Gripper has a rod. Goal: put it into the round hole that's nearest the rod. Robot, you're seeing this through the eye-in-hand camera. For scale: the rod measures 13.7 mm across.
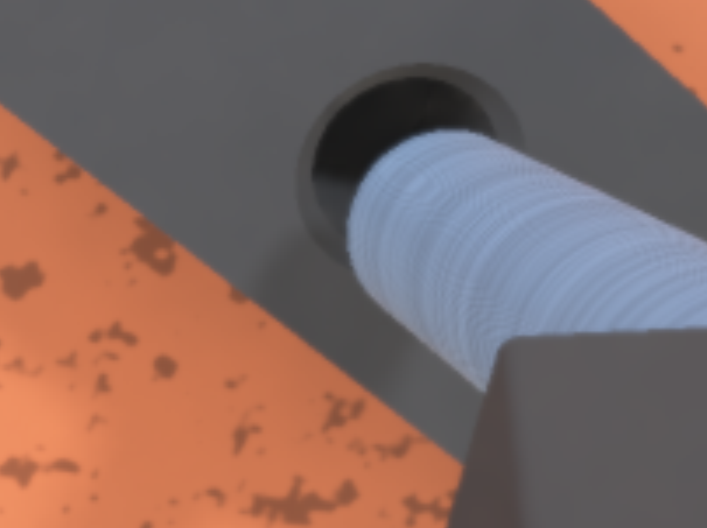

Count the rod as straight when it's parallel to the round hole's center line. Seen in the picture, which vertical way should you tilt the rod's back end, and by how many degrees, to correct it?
Down, 11°
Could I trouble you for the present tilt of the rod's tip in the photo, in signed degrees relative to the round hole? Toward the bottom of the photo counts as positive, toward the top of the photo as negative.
+11°
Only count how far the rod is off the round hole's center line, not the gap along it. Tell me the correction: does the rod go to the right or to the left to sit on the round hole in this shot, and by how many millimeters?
To the right, 1 millimeter
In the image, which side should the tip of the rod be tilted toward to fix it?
Right
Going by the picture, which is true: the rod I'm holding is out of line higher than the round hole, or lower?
higher
